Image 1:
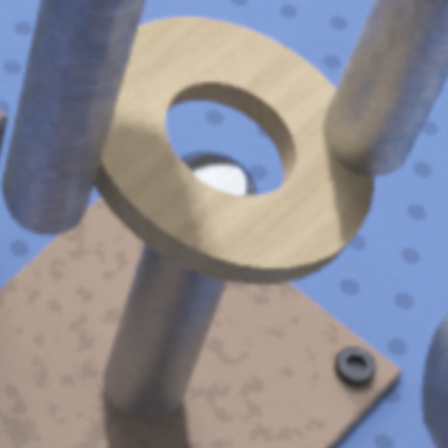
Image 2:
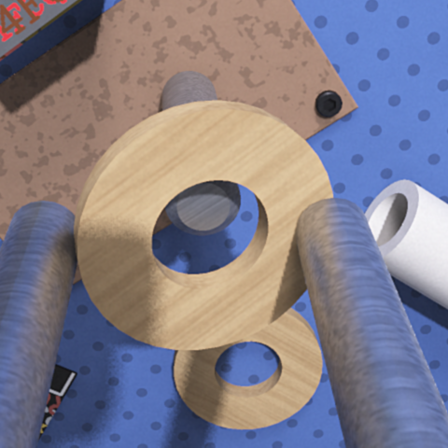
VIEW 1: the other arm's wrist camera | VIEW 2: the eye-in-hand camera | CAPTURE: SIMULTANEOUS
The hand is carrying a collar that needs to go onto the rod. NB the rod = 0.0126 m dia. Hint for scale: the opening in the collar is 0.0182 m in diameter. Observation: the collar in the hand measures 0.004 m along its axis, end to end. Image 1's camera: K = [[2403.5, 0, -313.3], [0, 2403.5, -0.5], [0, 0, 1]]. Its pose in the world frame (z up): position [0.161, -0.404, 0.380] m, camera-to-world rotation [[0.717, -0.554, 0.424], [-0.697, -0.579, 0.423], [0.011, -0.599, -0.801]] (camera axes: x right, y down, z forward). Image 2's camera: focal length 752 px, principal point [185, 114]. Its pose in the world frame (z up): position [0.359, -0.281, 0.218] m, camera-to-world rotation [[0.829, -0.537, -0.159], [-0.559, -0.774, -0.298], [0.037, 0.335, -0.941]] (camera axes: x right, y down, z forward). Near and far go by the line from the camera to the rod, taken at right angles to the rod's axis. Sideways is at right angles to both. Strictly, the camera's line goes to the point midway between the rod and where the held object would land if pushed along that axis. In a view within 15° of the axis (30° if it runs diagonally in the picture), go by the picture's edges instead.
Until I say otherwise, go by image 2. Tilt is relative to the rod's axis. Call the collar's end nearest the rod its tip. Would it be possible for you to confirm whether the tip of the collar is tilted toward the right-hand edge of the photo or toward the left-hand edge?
It is tilted toward the left-hand edge.
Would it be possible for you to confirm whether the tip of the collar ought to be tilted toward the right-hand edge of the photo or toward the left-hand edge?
It ought to be tilted toward the right-hand edge.
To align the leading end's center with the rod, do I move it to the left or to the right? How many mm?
0.4 mm right
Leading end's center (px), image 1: [217, 156]
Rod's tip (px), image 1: [213, 181]
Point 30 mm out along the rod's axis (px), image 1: [258, 51]
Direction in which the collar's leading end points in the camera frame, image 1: [-0.22, 0.62, 0.76]
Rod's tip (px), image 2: [203, 206]
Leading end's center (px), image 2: [202, 222]
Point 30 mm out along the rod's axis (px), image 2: [217, 316]
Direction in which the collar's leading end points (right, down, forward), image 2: [-0.25, -0.32, 0.91]
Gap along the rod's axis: 5.8 mm
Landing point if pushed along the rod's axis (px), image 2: [200, 205]
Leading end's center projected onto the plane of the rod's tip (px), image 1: [209, 180]
